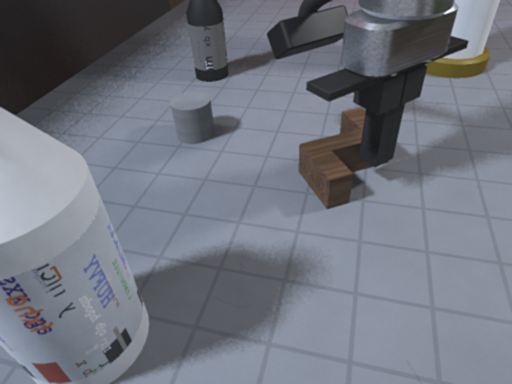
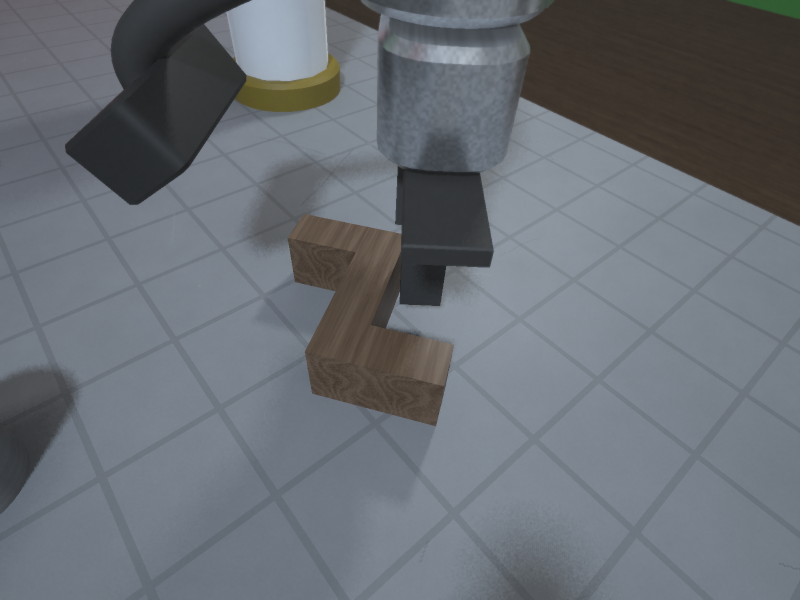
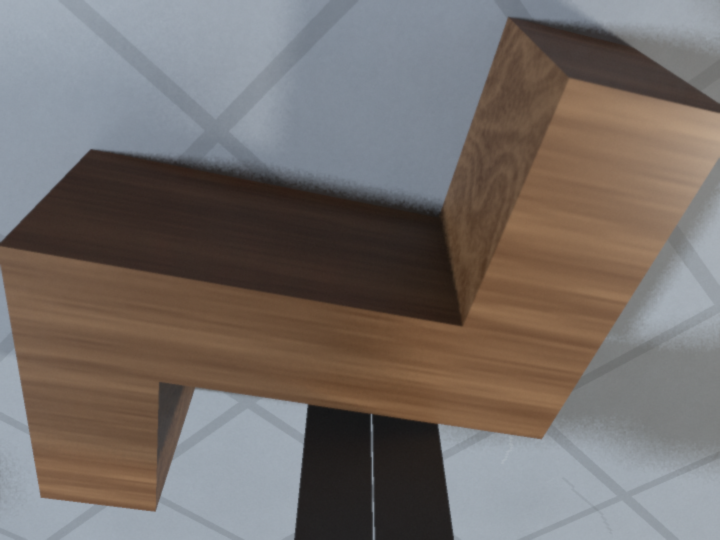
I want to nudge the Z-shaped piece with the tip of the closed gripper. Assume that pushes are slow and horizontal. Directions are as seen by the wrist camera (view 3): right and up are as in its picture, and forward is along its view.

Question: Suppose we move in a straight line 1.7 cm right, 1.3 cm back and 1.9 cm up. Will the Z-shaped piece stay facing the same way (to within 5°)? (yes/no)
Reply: no
